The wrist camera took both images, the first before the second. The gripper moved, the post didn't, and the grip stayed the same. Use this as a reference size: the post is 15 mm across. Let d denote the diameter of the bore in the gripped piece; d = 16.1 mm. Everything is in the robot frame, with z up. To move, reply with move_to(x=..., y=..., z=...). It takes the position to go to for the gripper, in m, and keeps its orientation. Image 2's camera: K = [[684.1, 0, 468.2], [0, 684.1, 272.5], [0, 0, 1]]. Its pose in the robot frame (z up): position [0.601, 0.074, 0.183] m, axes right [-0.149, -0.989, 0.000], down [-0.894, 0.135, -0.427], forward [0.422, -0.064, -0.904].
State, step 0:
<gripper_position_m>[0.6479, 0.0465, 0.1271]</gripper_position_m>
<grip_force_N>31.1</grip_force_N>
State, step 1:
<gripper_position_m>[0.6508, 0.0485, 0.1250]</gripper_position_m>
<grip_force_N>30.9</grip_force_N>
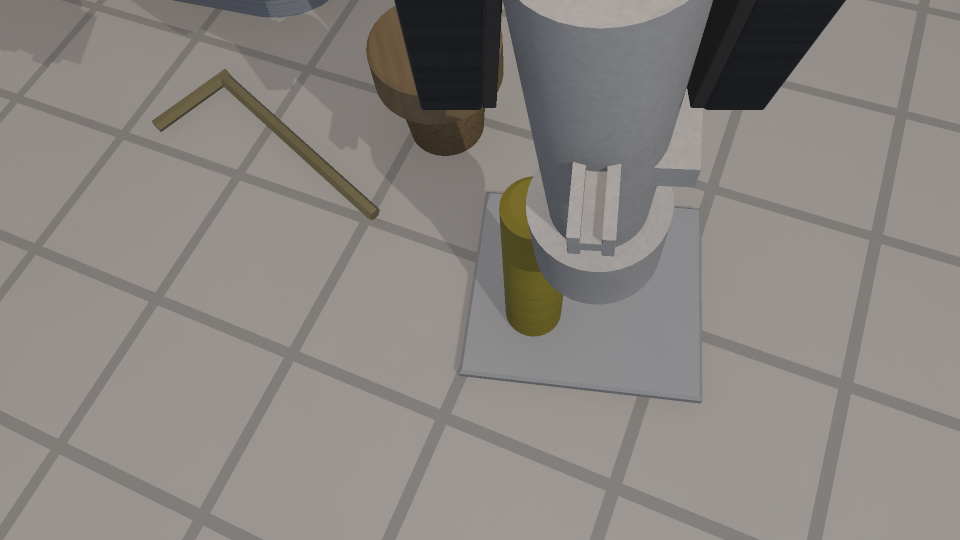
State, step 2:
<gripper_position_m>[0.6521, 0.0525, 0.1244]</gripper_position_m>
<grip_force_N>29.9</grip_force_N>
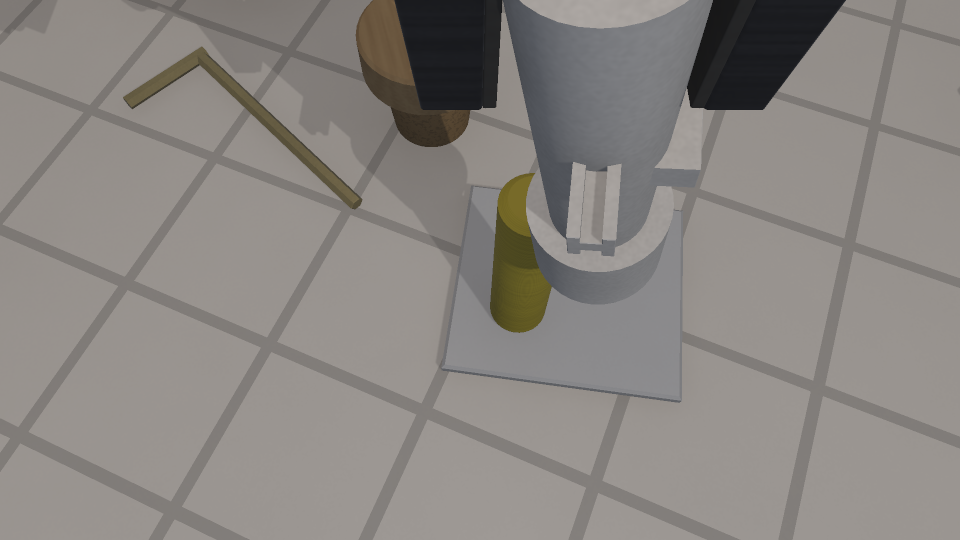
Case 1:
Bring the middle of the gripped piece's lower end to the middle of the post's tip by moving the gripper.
move_to(x=0.6651, y=0.0614, z=0.1219)
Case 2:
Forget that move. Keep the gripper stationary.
move_to(x=0.6521, y=0.0525, z=0.1244)
